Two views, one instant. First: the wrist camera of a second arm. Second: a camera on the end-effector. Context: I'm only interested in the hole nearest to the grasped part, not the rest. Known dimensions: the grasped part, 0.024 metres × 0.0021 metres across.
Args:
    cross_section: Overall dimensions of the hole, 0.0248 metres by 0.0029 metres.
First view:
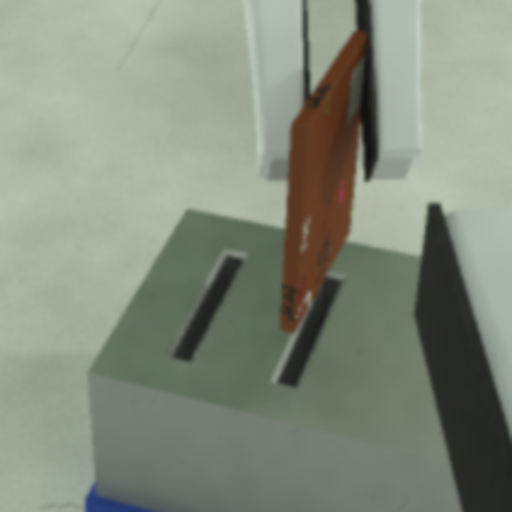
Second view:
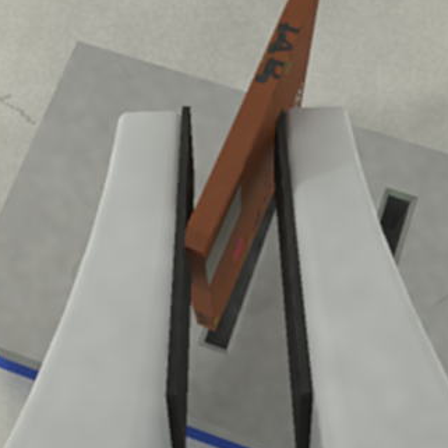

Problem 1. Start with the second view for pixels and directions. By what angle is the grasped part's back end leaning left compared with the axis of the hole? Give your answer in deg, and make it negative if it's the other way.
0
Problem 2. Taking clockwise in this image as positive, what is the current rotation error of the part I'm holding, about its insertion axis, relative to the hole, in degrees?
+3°
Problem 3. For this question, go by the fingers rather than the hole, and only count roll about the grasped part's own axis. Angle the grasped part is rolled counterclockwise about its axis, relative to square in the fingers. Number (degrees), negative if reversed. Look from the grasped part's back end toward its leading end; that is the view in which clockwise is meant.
-24
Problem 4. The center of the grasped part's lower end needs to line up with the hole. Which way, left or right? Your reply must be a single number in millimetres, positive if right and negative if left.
0.2
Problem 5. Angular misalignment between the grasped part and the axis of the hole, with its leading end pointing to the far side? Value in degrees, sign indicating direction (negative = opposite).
0
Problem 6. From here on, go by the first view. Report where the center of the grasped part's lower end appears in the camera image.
(316, 279)
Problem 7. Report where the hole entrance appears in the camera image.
(311, 326)
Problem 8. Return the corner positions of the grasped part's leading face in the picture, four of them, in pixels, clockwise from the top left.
(336, 229), (350, 233), (294, 334), (279, 330)
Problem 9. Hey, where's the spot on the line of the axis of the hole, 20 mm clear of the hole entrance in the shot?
(320, 212)
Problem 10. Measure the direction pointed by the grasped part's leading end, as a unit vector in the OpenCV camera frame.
[0.03, 0.74, 0.68]
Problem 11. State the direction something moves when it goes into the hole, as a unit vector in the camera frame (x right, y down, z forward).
[0.03, 0.73, 0.68]
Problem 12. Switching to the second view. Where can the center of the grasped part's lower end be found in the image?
(247, 229)
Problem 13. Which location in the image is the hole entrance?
(249, 248)
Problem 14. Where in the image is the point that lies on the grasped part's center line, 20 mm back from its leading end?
(250, 166)
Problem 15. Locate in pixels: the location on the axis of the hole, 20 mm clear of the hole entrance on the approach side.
(250, 195)
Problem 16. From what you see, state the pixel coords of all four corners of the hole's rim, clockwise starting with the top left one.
(269, 155), (291, 162), (226, 349), (203, 341)
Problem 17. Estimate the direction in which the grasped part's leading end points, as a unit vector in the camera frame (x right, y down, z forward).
[0.03, 0.31, 0.95]
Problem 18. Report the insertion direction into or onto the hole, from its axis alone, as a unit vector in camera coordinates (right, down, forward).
[0.04, 0.31, 0.95]
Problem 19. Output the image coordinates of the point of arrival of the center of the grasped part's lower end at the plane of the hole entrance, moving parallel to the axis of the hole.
(247, 249)
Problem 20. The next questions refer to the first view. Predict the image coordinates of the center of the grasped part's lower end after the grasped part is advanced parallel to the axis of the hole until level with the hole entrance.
(312, 325)
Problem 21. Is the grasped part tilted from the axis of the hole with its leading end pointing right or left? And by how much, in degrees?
0 deg
